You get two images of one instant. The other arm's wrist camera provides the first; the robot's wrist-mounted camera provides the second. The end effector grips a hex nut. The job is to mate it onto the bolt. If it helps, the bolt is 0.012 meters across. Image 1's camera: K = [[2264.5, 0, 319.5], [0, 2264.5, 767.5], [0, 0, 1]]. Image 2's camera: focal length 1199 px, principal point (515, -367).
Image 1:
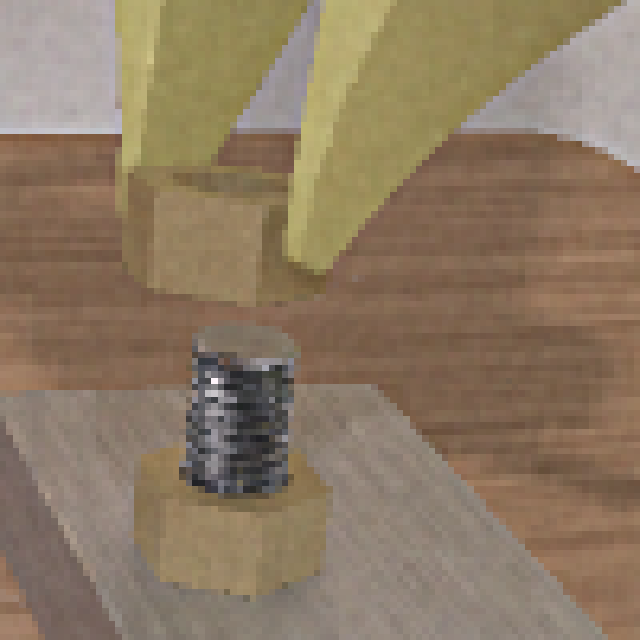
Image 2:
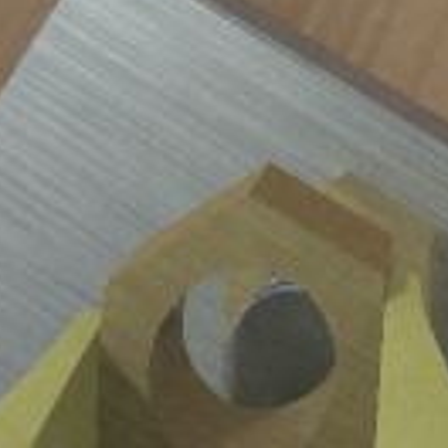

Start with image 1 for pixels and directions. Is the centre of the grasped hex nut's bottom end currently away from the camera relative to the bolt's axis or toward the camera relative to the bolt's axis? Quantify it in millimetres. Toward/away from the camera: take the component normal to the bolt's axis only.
Toward, 4.3 mm
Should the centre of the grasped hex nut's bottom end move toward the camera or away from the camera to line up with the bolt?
Away
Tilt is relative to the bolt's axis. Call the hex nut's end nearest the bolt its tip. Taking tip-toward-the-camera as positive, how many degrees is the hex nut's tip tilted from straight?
6.2 degrees
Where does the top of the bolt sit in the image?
(246, 340)
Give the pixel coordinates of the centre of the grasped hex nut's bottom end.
(222, 281)
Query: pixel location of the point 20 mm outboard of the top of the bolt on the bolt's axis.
(263, 156)
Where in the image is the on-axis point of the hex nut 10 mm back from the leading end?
(230, 185)
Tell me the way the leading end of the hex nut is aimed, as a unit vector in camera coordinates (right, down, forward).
[-0.10, 0.91, 0.41]
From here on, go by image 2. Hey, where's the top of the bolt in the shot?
(291, 364)
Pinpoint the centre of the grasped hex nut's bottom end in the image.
(266, 316)
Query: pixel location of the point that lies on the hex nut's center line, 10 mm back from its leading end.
(242, 368)
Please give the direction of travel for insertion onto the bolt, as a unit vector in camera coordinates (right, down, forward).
[0.03, 0.28, 0.96]
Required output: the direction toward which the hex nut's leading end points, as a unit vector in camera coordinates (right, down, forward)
[-0.04, 0.20, 0.98]
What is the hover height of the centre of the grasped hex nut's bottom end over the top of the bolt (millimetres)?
7.6 mm
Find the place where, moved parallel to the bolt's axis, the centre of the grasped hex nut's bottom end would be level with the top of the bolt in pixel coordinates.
(288, 292)
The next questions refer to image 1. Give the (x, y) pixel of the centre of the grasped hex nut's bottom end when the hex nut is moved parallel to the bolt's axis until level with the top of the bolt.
(216, 351)
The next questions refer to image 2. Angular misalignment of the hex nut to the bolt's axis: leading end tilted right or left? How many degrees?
Left, 4.1°
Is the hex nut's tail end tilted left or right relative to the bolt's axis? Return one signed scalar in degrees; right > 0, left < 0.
+4.1
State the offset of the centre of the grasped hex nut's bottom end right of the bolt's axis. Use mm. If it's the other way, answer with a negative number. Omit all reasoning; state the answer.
-0.5
